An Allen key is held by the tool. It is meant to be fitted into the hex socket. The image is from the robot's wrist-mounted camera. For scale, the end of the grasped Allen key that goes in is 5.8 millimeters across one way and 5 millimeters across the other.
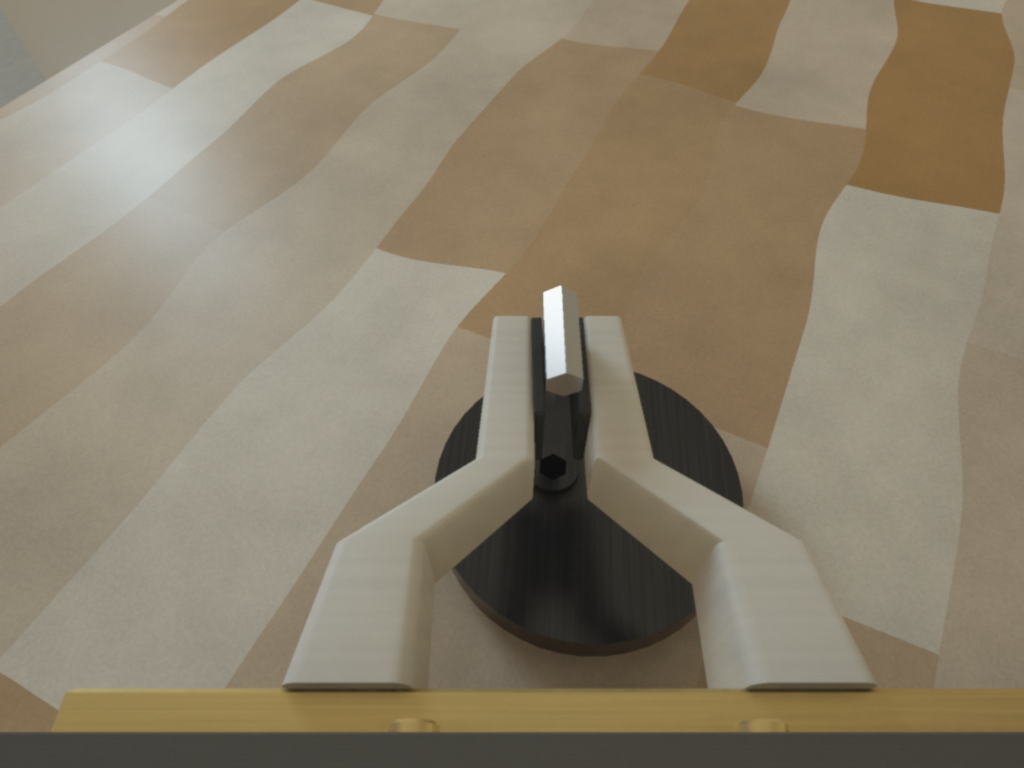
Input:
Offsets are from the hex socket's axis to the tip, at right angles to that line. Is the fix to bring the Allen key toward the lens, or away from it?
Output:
Toward the lens, 1.7 mm.
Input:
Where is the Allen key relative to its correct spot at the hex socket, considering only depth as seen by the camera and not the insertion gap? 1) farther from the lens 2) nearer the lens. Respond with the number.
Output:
1
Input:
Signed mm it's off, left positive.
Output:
0.8 mm
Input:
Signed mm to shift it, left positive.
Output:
-0.8 mm
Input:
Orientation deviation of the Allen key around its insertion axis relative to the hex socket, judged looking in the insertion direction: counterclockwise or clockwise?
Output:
counterclockwise
